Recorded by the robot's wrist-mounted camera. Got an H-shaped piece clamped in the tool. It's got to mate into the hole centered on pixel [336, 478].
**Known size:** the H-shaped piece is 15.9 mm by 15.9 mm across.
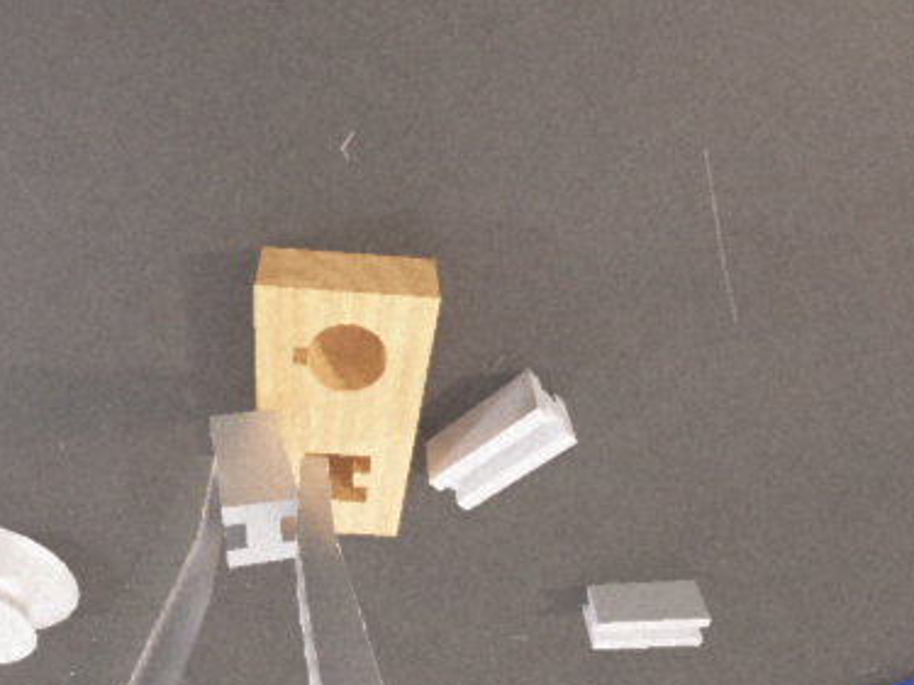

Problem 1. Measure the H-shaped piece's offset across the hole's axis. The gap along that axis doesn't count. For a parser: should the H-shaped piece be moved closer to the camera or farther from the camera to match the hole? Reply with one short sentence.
It should be moved farther from the camera.
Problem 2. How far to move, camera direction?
13 mm away from the camera.
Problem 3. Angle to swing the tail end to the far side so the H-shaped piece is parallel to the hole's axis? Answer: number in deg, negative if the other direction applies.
11
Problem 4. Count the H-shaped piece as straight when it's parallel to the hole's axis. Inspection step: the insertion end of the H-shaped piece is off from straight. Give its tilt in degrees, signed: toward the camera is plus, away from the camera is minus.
-11°
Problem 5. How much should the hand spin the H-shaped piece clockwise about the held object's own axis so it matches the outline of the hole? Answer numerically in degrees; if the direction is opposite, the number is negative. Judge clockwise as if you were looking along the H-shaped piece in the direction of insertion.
3
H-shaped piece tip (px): [244, 440]
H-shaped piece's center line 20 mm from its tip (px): [254, 487]
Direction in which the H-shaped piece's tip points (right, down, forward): [-0.22, -0.57, 0.79]
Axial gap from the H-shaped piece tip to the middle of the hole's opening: 0.3 cm
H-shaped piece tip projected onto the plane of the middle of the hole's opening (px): [246, 431]
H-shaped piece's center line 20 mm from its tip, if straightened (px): [234, 498]
